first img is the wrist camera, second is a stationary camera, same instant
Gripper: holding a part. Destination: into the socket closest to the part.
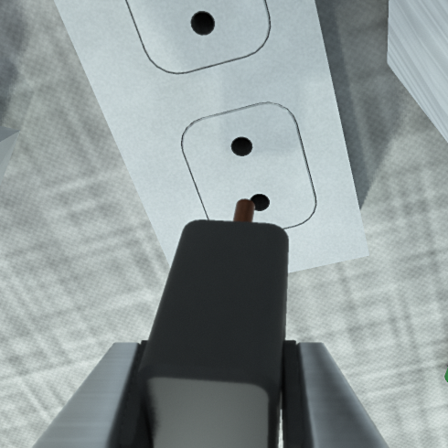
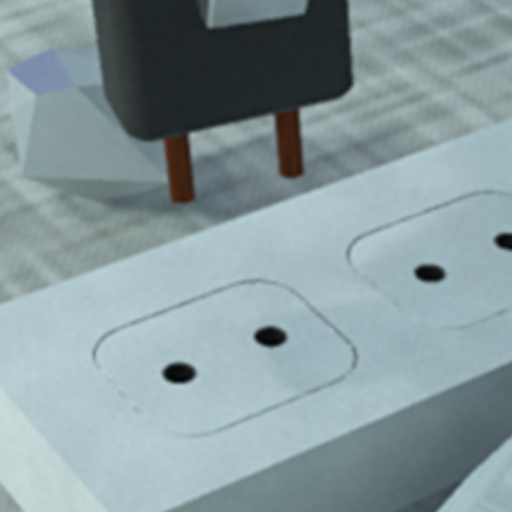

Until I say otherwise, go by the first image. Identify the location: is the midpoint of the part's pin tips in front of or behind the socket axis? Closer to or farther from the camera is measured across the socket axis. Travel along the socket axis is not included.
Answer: in front
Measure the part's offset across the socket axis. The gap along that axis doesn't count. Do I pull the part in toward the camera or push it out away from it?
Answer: Push it out away from the camera, 2.1 mm.
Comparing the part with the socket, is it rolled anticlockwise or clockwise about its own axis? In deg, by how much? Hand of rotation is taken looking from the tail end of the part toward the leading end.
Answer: clockwise, 15°
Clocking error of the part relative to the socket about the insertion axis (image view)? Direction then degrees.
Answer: CW 15 deg
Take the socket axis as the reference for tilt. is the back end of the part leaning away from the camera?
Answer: yes
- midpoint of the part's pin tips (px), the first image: [246, 237]
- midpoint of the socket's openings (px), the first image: [250, 175]
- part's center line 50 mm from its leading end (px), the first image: [214, 425]
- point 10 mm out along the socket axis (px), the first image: [250, 192]
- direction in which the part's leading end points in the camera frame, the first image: [0.09, -0.58, 0.81]
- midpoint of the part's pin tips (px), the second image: [238, 186]
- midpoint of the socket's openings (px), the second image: [225, 354]
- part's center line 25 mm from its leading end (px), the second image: [224, 53]
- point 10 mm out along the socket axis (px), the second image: [226, 309]
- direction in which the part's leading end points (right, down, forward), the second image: [0.07, 0.85, 0.52]
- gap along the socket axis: 0.0347 m
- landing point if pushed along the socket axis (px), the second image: [235, 349]
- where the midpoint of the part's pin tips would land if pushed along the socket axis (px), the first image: [248, 168]
